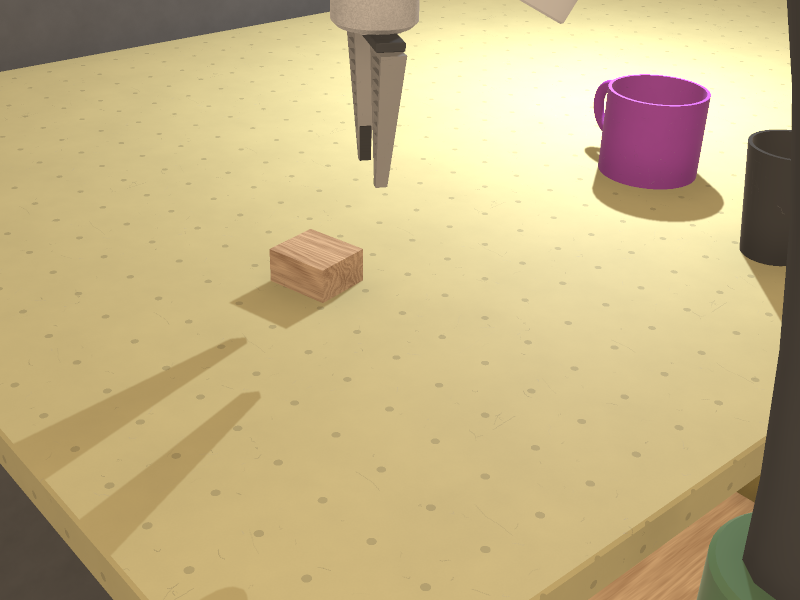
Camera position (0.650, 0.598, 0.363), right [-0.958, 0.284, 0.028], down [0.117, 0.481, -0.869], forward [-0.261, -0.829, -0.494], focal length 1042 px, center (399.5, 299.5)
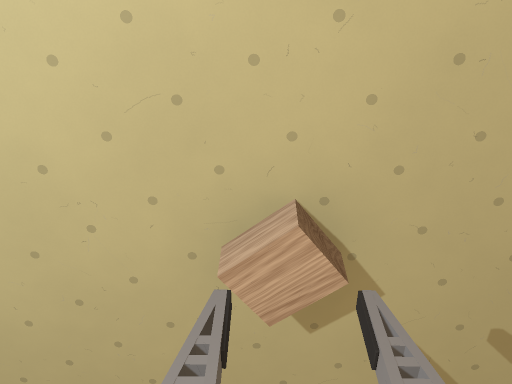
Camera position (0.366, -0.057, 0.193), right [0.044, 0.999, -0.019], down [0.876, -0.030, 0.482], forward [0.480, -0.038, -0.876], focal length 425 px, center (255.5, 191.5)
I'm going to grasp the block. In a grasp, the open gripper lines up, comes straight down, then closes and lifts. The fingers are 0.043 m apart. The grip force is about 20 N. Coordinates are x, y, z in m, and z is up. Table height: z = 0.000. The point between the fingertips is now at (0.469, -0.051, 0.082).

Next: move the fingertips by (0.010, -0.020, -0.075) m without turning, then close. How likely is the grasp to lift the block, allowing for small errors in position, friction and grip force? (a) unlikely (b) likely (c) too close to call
a
